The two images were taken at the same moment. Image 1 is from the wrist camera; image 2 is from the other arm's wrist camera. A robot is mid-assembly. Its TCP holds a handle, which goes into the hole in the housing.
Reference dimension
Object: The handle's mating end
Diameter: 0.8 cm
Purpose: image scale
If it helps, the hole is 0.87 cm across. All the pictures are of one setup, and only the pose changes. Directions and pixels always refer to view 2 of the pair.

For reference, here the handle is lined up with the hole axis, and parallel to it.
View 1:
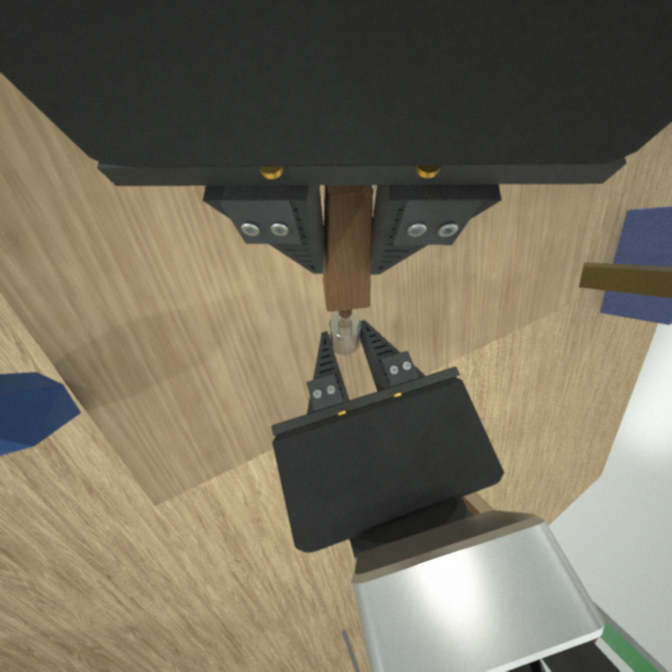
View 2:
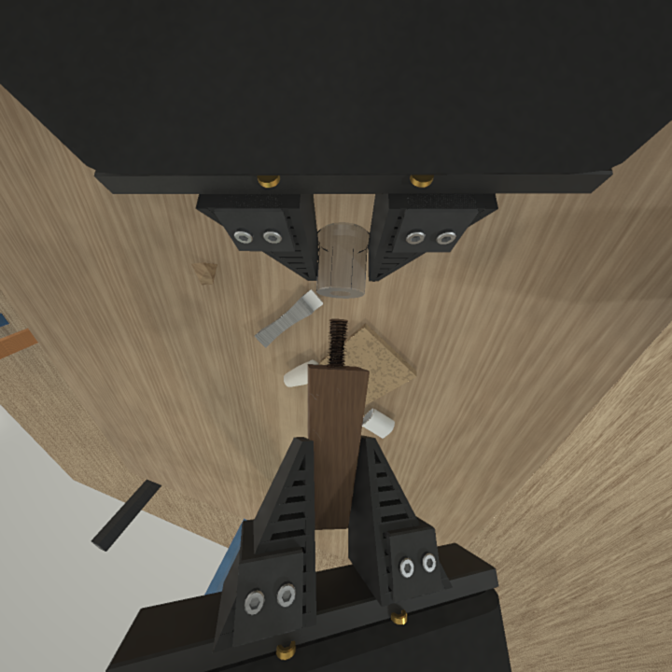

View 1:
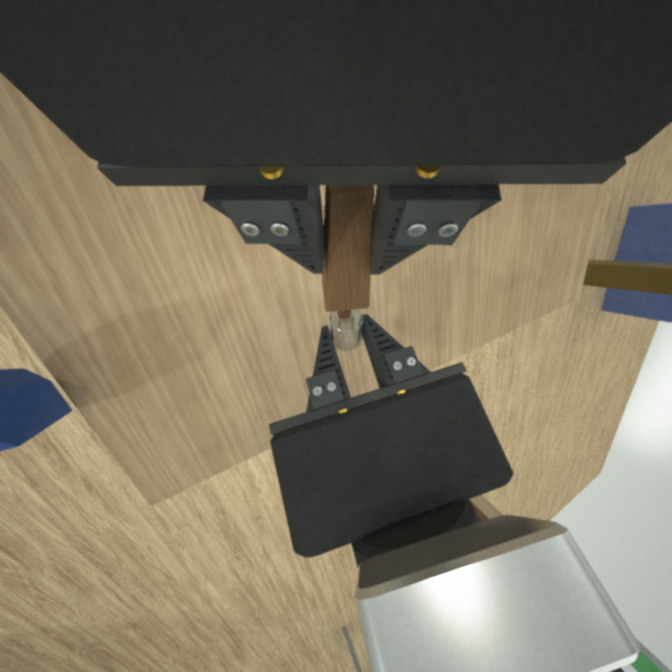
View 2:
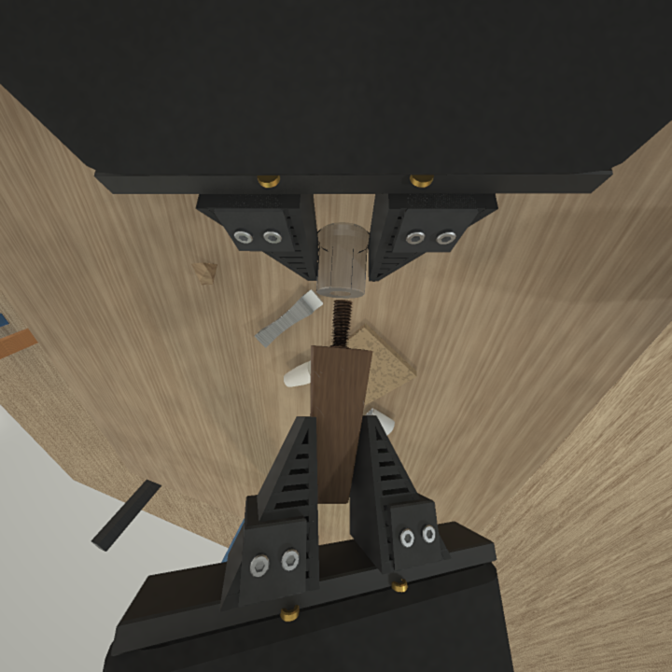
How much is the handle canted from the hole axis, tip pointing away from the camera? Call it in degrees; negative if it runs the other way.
-1.0
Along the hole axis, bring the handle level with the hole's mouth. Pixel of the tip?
(343, 294)

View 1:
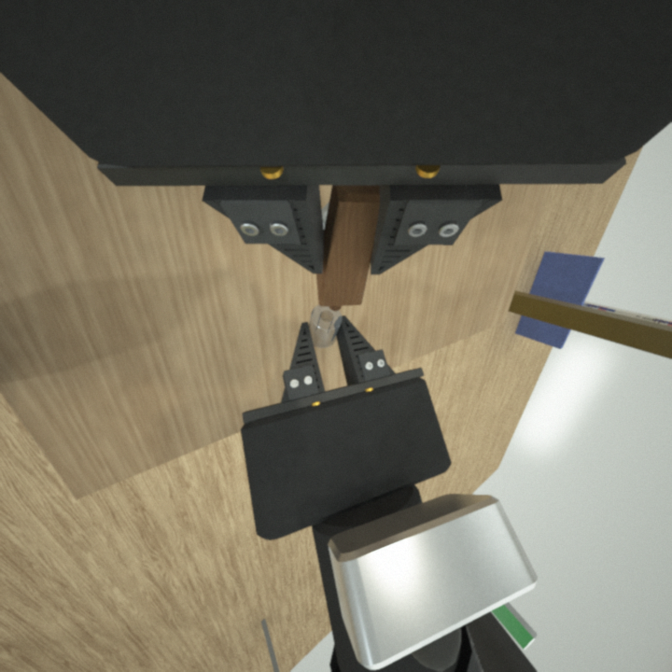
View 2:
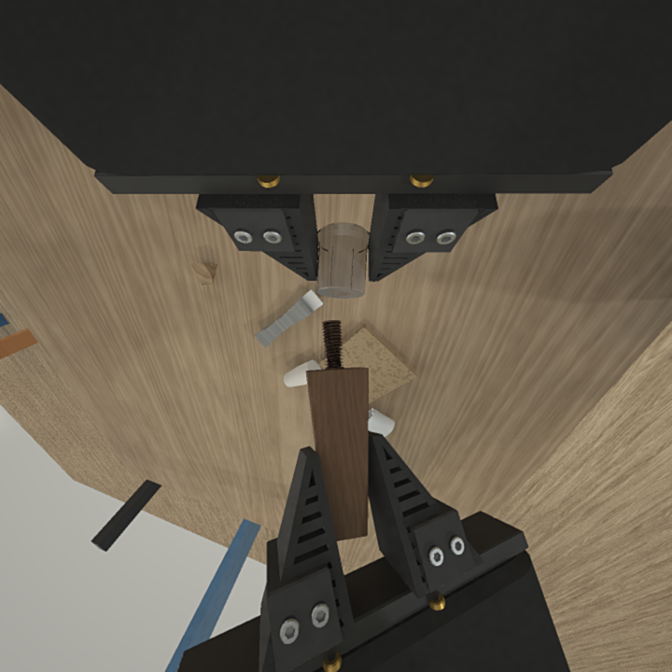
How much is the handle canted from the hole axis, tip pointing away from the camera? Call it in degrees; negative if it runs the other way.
3.3
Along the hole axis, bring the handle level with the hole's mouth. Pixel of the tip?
(333, 293)
